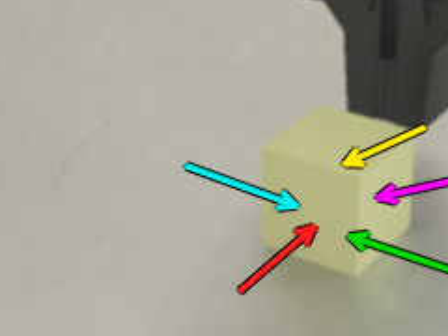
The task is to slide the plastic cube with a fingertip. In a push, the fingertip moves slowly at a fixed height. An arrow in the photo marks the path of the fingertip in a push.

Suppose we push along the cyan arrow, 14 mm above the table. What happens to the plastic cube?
It slides, and turns counterclockwise by about 25° (seen from above).
